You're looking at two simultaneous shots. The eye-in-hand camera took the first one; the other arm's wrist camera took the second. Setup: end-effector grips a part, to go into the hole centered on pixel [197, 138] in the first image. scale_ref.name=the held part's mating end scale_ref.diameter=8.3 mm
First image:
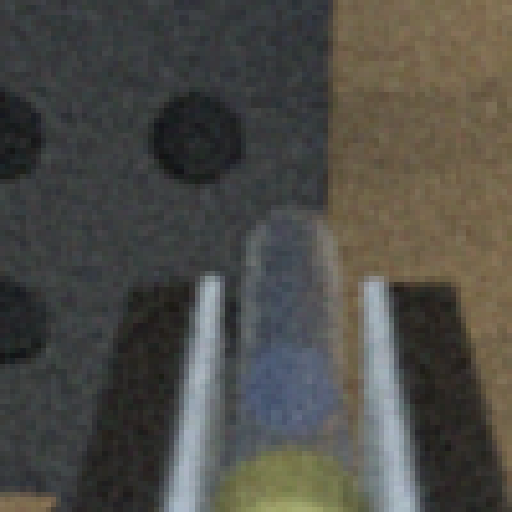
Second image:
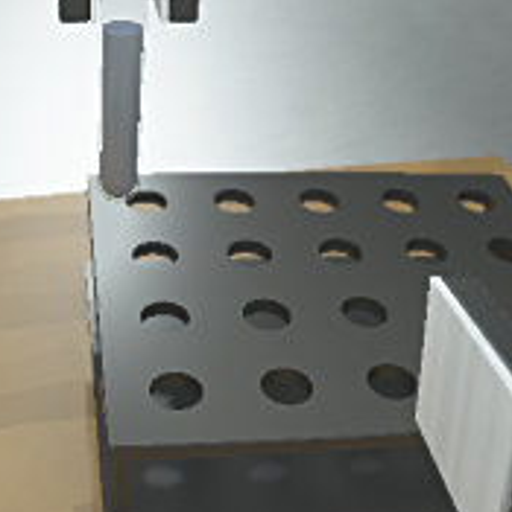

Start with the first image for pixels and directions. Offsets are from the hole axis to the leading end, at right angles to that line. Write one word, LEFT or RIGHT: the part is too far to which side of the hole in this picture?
RIGHT
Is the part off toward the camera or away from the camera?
away from the camera
